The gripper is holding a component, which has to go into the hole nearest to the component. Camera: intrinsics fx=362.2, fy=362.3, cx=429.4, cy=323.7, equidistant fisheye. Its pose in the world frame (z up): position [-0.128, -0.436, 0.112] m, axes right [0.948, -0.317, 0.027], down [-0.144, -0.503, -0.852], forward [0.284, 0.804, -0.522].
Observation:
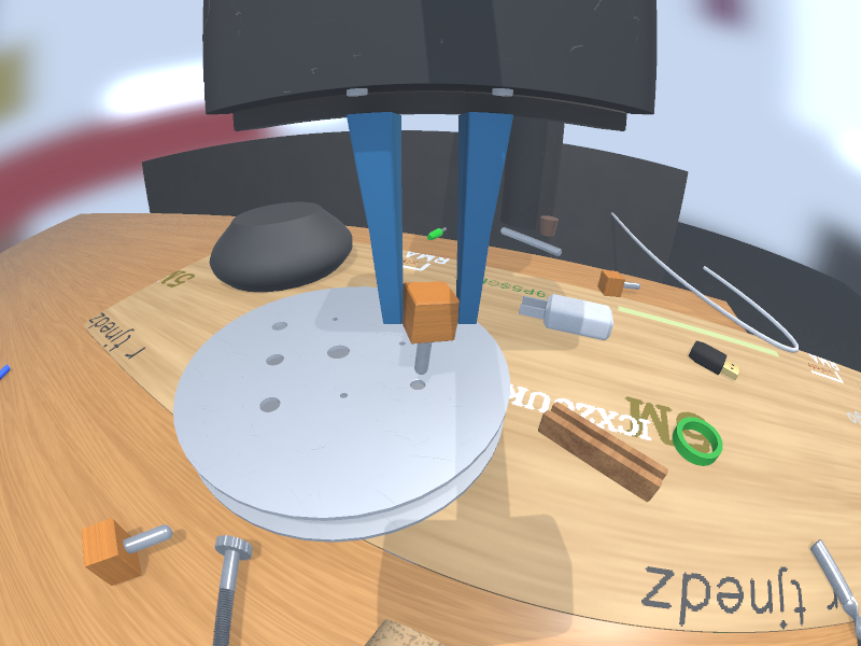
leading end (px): [420, 373]
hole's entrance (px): [417, 384]
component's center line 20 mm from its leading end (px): [426, 329]
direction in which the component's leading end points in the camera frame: [-0.12, 0.84, 0.52]
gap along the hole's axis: 6.0 mm
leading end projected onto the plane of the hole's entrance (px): [420, 384]
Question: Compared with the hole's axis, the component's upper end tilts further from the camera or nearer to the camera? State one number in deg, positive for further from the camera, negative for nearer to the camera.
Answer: 0
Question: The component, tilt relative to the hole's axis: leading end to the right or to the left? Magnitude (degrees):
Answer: 5 degrees left
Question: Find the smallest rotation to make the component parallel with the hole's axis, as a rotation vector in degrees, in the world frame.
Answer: [-2, -5, 0]
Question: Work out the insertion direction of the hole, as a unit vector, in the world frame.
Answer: [0.00, 0.00, -1.00]
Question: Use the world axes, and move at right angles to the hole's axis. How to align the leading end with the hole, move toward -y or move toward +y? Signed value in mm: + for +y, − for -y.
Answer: 0.4
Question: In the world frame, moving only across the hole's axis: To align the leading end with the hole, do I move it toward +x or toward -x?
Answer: -x
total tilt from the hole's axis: 5 degrees
